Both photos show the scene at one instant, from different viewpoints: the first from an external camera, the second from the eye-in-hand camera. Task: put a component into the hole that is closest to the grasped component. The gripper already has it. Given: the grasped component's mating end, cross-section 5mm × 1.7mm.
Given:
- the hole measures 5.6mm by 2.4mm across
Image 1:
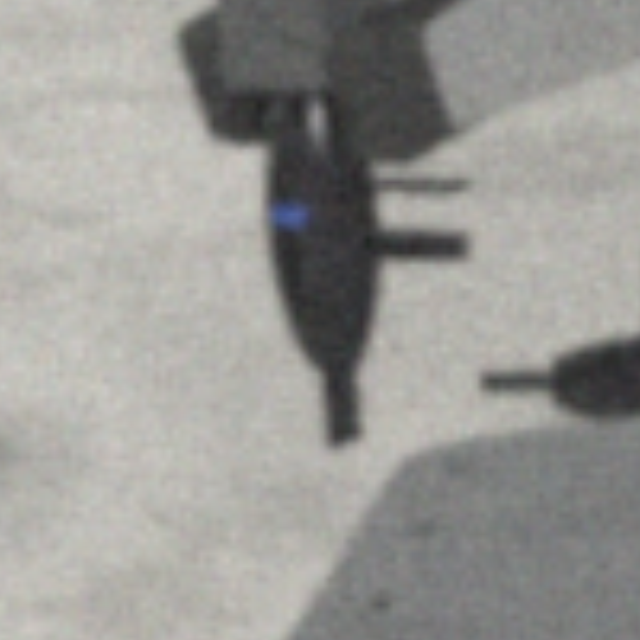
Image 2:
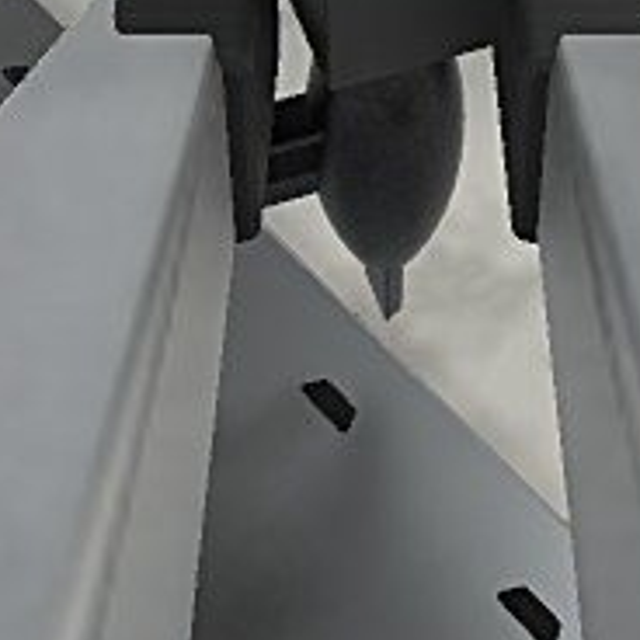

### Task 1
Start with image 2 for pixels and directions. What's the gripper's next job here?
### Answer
Swing the component's rear end 2° right and 4° away from the camera, pivoting on its tip. Roll it 21° counterclockwise, as seen from its rear end. Move the component 4 mm left and 4 mm toward the camera. Then guide it straight in.
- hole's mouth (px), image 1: (421, 531)
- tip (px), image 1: (342, 444)
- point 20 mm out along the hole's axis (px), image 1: (387, 320)
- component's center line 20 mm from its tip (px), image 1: (323, 230)
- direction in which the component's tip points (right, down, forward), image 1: [0.11, 0.97, 0.21]
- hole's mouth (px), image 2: (331, 402)
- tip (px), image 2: (384, 293)
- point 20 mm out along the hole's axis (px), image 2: (335, 253)
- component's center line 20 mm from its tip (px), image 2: (384, 136)
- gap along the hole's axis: 9 mm
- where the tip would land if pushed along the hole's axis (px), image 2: (380, 357)
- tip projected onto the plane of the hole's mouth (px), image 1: (358, 540)
